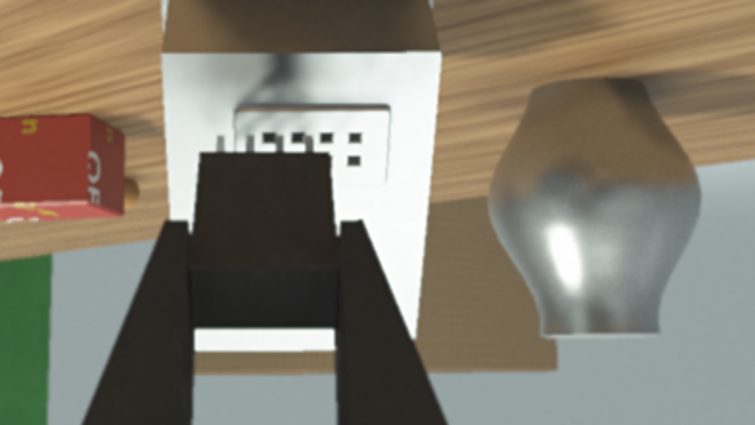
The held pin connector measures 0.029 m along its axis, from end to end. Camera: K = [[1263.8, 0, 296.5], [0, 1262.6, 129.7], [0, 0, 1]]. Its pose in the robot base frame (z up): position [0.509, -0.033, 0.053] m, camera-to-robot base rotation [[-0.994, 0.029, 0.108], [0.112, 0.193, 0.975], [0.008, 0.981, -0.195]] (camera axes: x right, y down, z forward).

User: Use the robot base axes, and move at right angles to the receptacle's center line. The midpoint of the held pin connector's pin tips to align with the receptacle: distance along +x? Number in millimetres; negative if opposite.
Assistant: -5.5

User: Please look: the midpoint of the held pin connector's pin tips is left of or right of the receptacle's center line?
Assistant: left

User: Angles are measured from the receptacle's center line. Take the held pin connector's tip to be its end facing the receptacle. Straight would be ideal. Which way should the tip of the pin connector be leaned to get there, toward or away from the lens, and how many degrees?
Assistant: Toward the lens, 6°

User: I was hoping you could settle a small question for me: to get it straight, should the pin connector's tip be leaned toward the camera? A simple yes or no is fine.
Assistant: Yes

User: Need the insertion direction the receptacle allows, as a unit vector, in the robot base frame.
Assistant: [0.09, 0.68, -0.73]

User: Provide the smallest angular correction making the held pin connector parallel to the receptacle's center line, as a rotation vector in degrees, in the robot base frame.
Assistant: [-6, 1, 0]

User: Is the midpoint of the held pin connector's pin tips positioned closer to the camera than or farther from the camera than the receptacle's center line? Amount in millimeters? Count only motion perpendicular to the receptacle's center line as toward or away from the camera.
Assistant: closer, 1.8 mm

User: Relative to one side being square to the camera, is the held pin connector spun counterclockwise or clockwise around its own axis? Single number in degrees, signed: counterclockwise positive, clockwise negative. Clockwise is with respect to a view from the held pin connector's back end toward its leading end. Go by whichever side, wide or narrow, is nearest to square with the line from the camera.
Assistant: 0

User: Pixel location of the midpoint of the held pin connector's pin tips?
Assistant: x=265, y=151

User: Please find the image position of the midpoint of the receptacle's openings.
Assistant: x=312, y=149

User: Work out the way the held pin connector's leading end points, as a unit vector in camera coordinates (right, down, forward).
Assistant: [-0.02, -0.49, 0.87]

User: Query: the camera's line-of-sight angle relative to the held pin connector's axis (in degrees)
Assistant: 30°

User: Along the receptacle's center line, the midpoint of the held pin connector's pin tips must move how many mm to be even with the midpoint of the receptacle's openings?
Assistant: 2.4 mm

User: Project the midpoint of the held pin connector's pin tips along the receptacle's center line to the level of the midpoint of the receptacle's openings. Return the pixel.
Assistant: x=265, y=139
